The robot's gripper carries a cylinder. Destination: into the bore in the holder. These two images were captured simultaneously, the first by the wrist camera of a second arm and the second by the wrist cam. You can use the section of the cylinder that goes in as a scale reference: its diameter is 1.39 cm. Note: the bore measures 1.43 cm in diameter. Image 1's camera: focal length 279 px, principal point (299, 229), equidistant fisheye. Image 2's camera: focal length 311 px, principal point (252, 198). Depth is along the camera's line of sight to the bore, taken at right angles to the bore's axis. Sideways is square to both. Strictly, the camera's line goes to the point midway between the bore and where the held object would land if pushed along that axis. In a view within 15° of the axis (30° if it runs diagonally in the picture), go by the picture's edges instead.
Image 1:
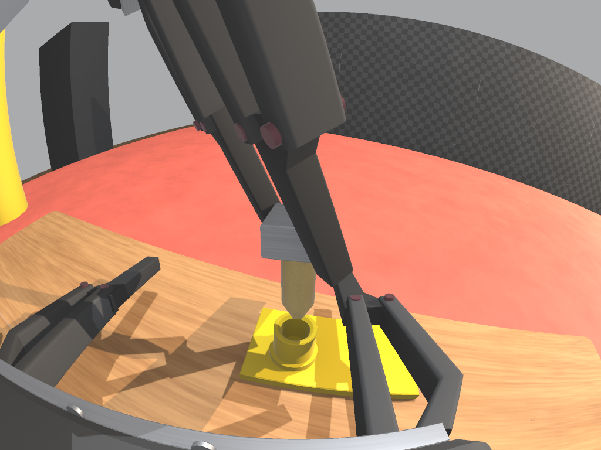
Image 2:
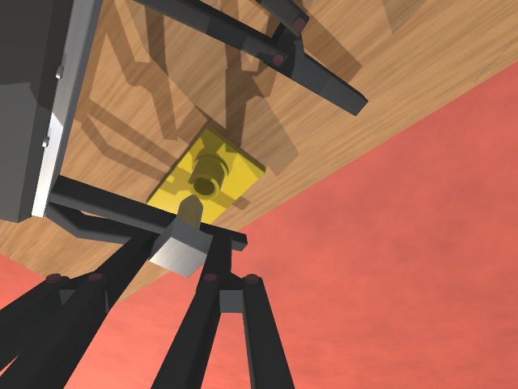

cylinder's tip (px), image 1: (297, 315)
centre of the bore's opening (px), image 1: (295, 327)
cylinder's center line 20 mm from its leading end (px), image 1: (298, 278)
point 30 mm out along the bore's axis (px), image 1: (300, 280)
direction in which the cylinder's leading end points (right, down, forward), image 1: [-0.02, 0.91, 0.41]
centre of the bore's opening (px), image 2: (203, 188)
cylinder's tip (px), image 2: (193, 198)
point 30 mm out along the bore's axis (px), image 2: (191, 219)
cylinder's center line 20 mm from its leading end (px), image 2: (188, 220)
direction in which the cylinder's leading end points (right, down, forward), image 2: [0.00, -0.64, 0.77]
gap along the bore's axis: 13 mm
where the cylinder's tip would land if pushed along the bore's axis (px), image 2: (198, 185)
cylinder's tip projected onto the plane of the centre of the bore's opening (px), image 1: (295, 332)
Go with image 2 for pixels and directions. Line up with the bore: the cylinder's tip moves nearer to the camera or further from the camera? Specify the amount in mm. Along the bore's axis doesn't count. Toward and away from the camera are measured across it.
0 mm
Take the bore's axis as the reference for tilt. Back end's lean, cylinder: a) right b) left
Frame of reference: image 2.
a
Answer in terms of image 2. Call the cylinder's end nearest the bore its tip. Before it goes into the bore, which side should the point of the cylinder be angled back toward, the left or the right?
It should be angled back toward the right.
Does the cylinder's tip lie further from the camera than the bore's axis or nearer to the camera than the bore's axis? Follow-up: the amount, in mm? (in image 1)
3 mm nearer
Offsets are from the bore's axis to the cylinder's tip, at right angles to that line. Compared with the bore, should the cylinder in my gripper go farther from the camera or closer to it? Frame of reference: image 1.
It should go farther from the camera.
